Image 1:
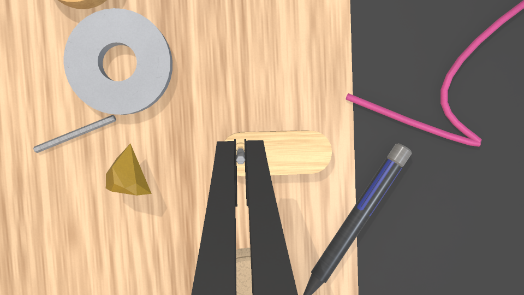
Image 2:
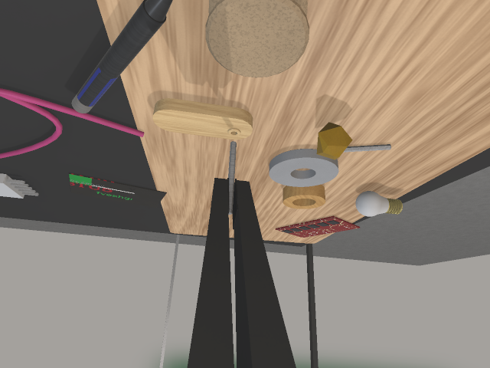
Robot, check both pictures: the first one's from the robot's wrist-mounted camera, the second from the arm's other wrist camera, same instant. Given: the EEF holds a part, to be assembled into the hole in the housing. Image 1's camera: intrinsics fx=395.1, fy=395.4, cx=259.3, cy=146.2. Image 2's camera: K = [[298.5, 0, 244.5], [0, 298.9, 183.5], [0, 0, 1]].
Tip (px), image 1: [240, 151]
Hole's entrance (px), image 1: [240, 150]
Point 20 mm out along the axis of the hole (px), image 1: [240, 153]
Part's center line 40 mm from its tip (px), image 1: [240, 159]
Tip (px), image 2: [233, 142]
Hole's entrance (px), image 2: [234, 133]
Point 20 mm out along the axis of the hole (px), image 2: [232, 163]
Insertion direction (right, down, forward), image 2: [0.04, -0.92, 0.39]
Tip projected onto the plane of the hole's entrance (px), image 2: [234, 133]
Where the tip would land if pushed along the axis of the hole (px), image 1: [240, 150]
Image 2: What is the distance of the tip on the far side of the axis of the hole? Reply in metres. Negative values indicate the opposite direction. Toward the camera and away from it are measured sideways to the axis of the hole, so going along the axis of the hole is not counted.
0.0000
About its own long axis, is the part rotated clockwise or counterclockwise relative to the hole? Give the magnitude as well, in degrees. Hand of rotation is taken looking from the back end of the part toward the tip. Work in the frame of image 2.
Can't tell exactly from this view: somewhere between 4.0 degrees clockwise and 29.0 degrees counterclockwise. I'd look again from closer, or from another side.
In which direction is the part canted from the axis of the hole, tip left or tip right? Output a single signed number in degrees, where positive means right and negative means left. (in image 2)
-0.1
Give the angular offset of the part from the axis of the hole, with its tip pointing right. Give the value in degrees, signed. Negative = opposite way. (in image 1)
+0.1
